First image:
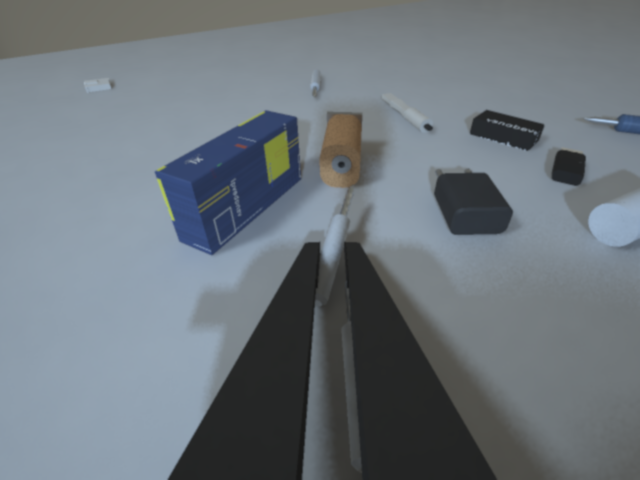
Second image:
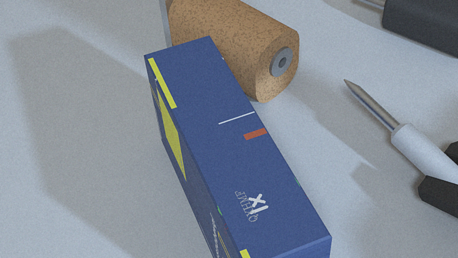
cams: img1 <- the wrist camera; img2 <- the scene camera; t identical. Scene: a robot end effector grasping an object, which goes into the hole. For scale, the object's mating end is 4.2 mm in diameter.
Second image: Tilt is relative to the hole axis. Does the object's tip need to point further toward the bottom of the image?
Yes

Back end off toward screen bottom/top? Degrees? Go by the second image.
Toward screen bottom, 12.5°

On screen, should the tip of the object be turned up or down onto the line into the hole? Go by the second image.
down

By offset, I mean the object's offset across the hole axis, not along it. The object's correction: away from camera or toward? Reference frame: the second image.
Toward the camera.

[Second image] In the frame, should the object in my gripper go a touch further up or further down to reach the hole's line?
down
